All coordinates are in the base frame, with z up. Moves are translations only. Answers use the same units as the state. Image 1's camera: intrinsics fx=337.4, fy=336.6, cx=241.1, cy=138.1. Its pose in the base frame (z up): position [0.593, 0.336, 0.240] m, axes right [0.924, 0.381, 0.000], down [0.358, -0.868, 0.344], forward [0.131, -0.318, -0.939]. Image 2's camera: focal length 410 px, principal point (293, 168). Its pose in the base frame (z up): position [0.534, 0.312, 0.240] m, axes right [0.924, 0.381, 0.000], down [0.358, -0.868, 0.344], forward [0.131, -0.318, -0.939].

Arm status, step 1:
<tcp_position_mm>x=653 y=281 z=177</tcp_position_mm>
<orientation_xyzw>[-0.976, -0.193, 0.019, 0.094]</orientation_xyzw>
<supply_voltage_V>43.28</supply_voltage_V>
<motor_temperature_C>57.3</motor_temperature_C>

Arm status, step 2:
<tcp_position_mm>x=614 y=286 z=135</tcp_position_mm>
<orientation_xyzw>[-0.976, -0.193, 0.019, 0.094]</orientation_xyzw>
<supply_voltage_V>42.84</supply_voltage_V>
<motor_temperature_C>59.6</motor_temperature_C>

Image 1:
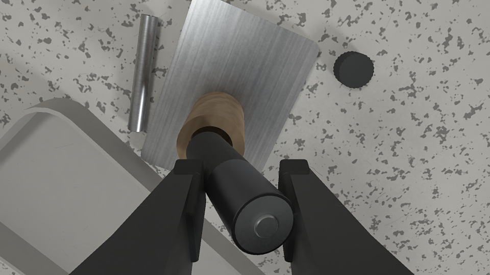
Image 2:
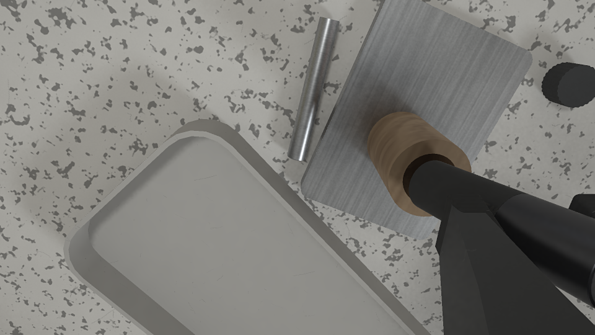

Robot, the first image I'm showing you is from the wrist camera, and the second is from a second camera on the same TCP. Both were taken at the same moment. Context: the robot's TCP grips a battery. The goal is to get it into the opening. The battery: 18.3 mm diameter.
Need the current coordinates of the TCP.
x=614 y=286 z=135

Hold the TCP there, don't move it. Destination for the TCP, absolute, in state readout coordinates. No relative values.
x=614 y=286 z=135

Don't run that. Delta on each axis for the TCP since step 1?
x=-39 y=5 z=-42

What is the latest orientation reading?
[-0.976, -0.193, 0.019, 0.094]

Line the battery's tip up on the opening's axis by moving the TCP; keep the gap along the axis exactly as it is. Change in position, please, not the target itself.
x=1 y=1 z=0
